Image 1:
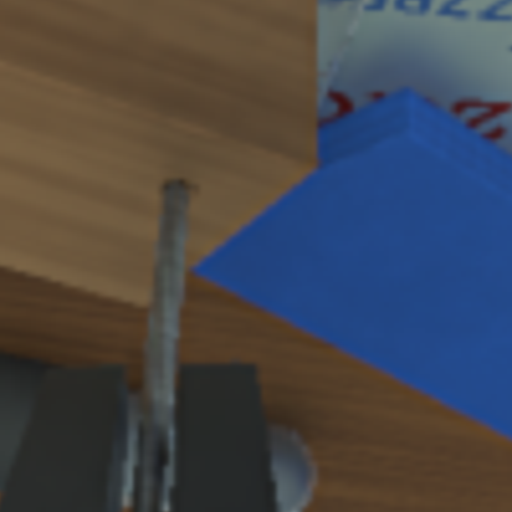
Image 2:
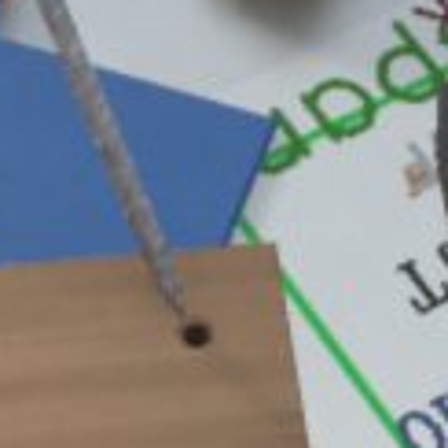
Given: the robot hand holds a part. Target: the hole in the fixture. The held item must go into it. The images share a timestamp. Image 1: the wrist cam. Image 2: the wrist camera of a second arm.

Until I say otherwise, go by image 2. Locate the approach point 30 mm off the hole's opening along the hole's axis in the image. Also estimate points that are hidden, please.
[201, 148]
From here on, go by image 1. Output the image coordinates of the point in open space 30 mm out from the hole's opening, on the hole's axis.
[170, 486]
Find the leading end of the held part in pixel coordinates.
[176, 181]
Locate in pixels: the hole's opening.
[178, 190]
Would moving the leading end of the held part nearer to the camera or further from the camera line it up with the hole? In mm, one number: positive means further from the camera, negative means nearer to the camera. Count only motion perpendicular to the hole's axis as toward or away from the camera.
+2.1
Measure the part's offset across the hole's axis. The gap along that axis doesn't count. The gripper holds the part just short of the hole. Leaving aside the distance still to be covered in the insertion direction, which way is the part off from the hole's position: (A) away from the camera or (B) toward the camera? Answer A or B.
B
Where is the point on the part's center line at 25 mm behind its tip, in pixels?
[165, 307]
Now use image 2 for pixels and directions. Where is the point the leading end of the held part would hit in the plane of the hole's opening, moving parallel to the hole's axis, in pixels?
[182, 318]
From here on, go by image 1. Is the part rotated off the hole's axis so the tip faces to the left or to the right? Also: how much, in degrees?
1 degree right
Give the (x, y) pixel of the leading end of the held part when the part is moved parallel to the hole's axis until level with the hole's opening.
[176, 178]
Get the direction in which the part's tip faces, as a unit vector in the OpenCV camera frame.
[0.01, -0.48, 0.88]
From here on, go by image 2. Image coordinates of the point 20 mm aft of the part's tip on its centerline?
[108, 140]
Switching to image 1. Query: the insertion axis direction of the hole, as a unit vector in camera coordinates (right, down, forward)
[0.01, -0.90, 0.45]
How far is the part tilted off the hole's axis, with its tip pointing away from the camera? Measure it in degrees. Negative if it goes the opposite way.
+35
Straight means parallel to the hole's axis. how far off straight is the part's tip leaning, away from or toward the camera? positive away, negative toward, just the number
+35°
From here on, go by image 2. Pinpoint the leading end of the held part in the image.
[182, 316]
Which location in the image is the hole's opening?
[196, 332]
